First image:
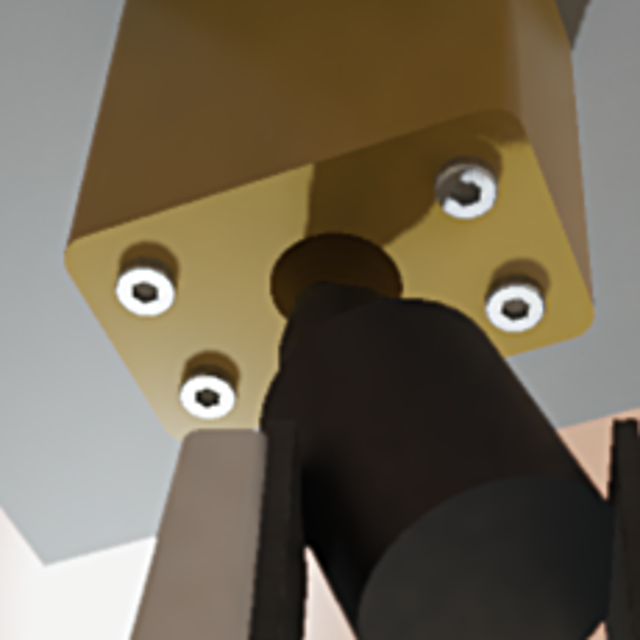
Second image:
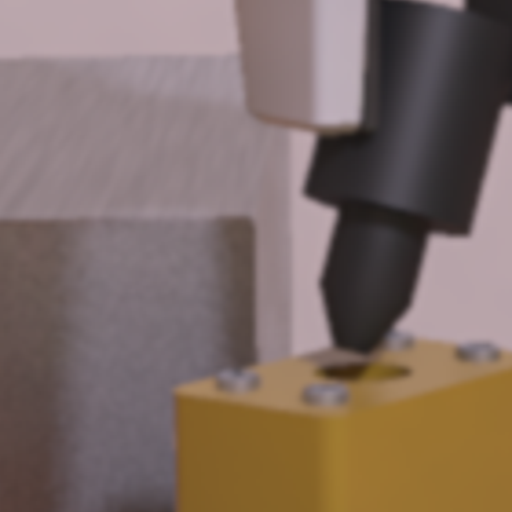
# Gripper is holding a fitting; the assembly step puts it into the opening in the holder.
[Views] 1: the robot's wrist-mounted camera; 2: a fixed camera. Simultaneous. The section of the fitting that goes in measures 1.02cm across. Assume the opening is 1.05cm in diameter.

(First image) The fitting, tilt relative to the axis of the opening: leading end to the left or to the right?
Left

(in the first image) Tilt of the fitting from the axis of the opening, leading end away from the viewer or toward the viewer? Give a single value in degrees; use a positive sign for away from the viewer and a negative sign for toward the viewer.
+7

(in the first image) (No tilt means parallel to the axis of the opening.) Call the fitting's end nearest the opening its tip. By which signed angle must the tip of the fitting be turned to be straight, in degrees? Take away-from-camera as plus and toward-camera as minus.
-7°

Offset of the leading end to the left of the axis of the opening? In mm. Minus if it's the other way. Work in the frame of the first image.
+1.4

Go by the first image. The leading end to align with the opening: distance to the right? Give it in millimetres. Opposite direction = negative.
+1.4
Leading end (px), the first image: [317, 304]
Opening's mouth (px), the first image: [336, 287]
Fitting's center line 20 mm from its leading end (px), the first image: [406, 449]
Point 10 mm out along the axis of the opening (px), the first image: [330, 369]
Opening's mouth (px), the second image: [362, 372]
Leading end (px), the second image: [350, 351]
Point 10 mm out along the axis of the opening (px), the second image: [361, 278]
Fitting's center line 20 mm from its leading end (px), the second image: [398, 167]
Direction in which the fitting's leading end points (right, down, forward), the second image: [-0.25, 0.97, -0.03]
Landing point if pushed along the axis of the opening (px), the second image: [350, 373]
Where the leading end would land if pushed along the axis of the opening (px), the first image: [318, 285]
